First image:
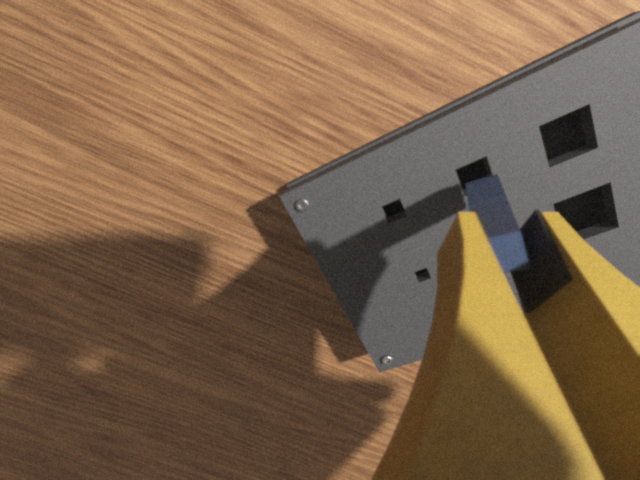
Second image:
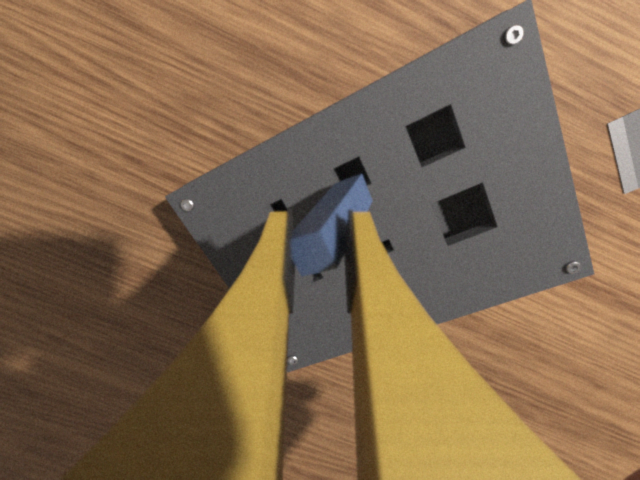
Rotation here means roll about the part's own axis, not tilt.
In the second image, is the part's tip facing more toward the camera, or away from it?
Away
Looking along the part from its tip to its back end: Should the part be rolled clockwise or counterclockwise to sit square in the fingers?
Counterclockwise
